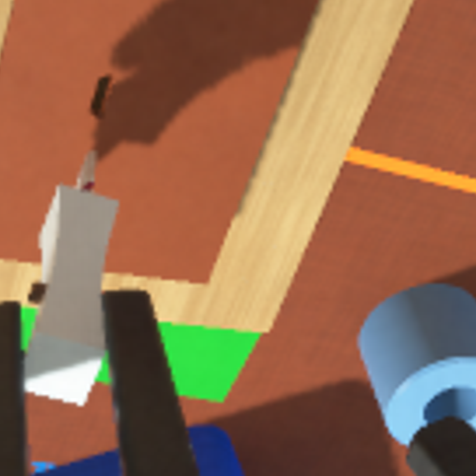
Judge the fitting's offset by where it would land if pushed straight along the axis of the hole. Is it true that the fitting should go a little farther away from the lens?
No
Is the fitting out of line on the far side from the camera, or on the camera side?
On the far side from the camera, 11 mm.
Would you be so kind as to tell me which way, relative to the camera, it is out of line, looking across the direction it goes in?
Away from the camera
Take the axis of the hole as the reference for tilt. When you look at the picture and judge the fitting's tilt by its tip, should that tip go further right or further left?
The tip should go further left.
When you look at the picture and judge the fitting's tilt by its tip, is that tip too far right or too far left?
The tip is too far right.
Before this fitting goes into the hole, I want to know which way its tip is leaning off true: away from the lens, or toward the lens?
Away from the lens
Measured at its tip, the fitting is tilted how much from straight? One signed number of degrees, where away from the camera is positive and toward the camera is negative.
+3.3°
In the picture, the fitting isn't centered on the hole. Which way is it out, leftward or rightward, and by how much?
Leftward, 4 mm
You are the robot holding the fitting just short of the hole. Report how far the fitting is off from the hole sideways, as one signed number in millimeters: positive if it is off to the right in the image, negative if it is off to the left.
-4 mm
